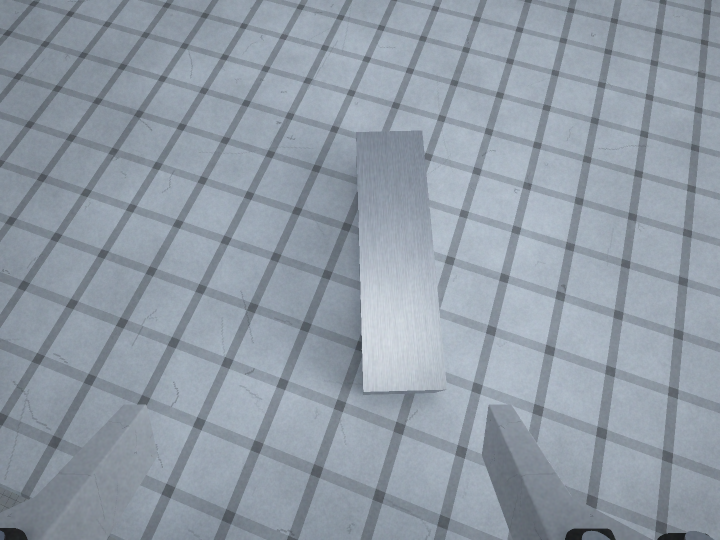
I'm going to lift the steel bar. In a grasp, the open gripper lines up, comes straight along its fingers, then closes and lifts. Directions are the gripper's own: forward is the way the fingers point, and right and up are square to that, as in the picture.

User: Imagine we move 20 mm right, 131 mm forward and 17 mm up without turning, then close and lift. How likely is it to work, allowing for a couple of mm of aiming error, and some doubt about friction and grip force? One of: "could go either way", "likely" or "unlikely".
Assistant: likely
